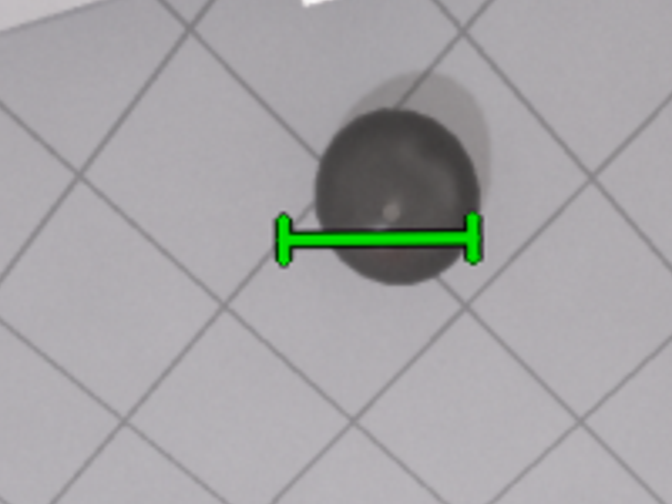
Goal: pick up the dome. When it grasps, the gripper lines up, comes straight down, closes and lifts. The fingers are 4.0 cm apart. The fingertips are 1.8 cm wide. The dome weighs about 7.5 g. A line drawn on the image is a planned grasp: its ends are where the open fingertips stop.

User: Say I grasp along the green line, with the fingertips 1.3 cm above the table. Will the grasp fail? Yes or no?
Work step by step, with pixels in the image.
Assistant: Open fingertips: (283, 239) and (473, 237)
Way in: clear.
The fingers overlap it by 0.5 cm from their tips.
They meet a corner or a slope.
That's too steep for friction to hold.
Answer: Yes
